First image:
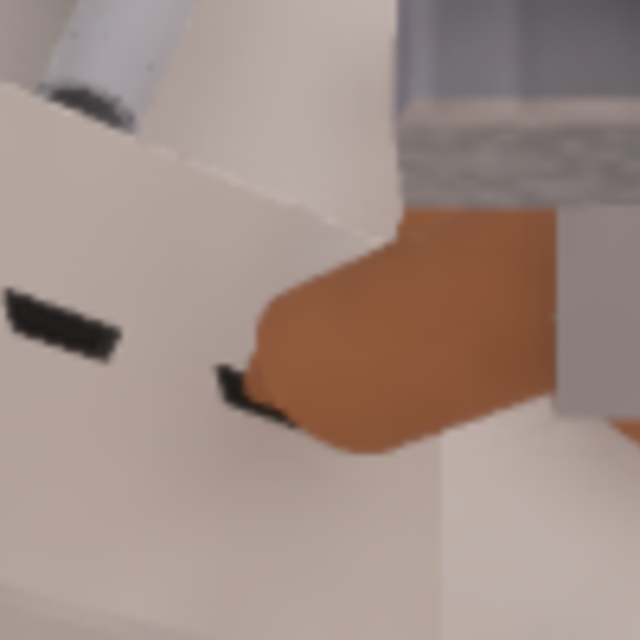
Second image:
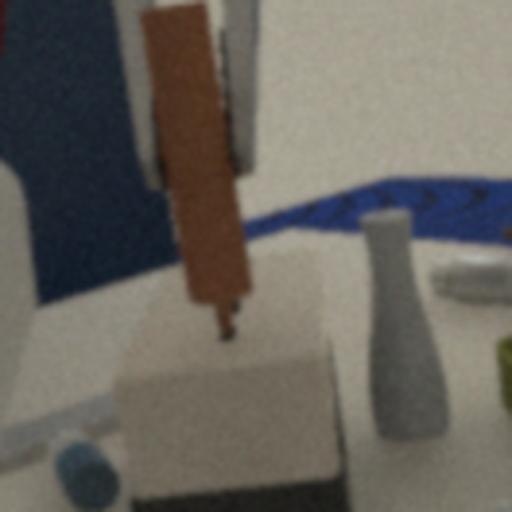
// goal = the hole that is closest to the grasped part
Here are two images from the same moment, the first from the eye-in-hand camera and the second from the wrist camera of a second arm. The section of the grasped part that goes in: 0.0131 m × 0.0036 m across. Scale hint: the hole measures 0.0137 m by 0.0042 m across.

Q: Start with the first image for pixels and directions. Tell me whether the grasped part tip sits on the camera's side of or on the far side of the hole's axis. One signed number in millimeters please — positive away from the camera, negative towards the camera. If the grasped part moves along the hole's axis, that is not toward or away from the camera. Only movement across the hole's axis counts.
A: 0
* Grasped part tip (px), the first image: (275, 397)
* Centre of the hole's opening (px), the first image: (267, 399)
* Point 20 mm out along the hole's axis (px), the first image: (405, 343)
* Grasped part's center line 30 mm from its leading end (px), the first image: (489, 310)
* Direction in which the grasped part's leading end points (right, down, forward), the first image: [-0.72, 0.26, 0.64]
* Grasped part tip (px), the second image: (227, 331)
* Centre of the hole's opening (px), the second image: (227, 333)
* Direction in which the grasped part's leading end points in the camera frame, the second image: [0.17, 0.96, 0.21]
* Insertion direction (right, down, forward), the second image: [0.17, 0.96, 0.21]
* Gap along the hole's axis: 1 mm
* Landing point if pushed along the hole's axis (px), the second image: (228, 333)
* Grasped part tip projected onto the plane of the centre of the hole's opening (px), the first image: (269, 399)
